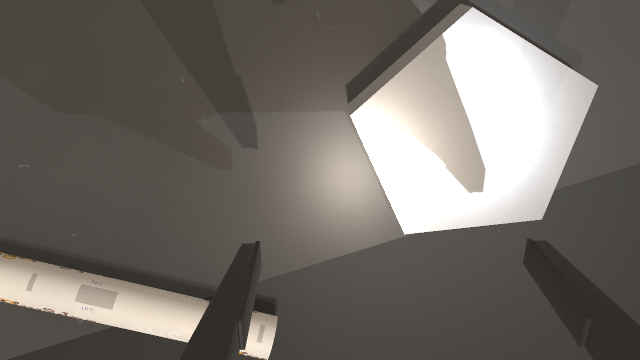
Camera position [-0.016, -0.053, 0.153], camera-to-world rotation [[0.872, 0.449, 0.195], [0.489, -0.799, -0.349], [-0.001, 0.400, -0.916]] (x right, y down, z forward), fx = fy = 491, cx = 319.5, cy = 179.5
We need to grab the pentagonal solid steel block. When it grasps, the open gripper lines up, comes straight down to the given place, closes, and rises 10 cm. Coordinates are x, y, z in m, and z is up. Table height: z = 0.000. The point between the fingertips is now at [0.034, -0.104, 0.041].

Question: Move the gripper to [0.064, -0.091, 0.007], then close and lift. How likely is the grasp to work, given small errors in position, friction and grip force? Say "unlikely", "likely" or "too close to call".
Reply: too close to call
